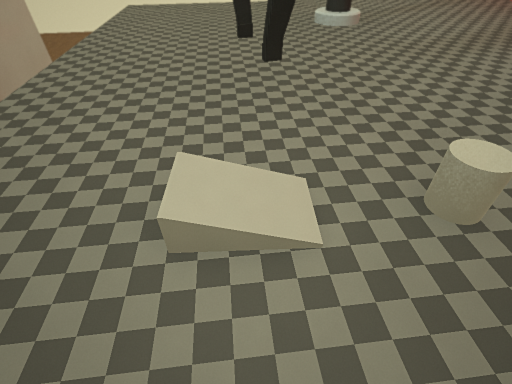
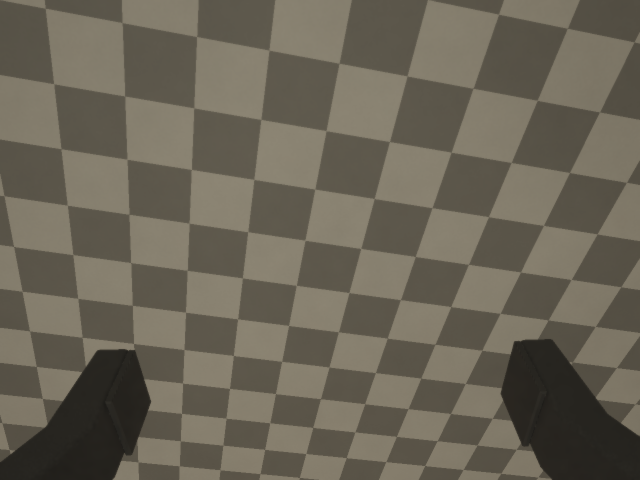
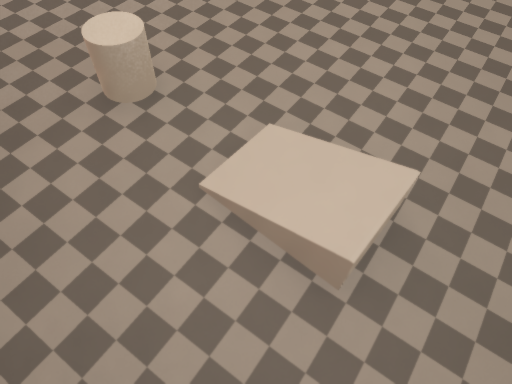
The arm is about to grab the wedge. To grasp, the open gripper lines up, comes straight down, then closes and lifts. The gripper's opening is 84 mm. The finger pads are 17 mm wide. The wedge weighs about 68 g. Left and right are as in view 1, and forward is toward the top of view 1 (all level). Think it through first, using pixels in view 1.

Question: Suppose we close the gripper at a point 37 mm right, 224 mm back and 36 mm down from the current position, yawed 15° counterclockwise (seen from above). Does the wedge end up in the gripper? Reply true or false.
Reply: Open fingertips: [279, 183] and [382, 275]
Their height above the table: 5 mm
Way in: a finger hits the wedge at [261, 172].
Answer: false
